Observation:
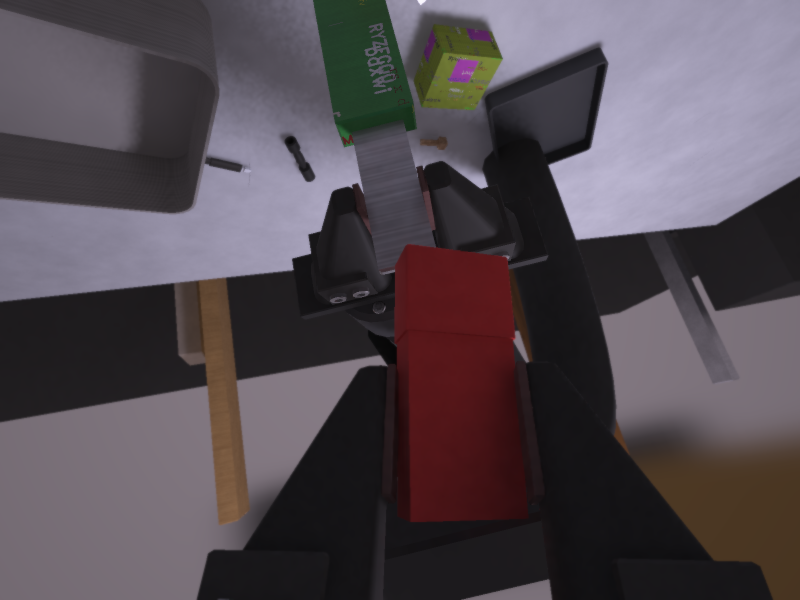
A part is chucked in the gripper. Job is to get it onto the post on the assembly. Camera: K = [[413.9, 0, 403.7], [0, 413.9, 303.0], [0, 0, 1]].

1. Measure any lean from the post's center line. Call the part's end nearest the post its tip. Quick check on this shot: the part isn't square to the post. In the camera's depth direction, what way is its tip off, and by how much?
Away from the camera, 2°
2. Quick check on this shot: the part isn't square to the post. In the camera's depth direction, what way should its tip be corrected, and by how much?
Toward the camera, 2°
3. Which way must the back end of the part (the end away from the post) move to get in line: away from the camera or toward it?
Away from the camera
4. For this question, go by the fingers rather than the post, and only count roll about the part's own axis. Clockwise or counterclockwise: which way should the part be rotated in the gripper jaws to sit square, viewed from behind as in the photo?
Counterclockwise
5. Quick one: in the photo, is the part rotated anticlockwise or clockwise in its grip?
It's rotated clockwise in its grip.
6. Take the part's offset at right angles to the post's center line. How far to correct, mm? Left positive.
10 mm
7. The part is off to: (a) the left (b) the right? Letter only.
b
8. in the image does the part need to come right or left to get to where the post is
left
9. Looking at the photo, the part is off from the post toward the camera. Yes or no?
Yes
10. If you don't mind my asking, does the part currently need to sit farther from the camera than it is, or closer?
farther
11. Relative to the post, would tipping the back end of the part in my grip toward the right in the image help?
Yes
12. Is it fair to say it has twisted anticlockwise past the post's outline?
No
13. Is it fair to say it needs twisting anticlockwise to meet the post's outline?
Yes
